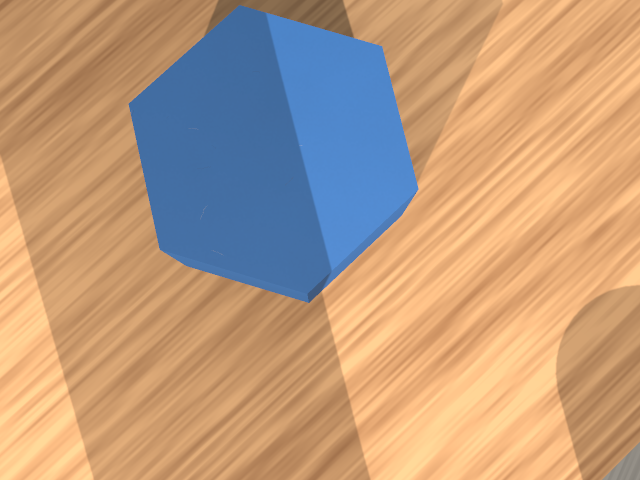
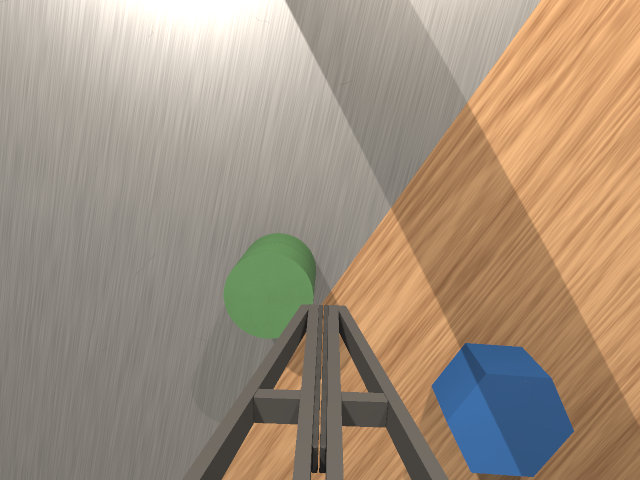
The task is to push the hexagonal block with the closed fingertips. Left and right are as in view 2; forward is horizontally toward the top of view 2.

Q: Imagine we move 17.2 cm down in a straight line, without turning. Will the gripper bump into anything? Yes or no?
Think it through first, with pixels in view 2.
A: Path of the gripper's tip: (323, 314) to (326, 207)
Height above the table: 21.1 cm to 3.8 cm
Nothing is in the way.
Answer: No
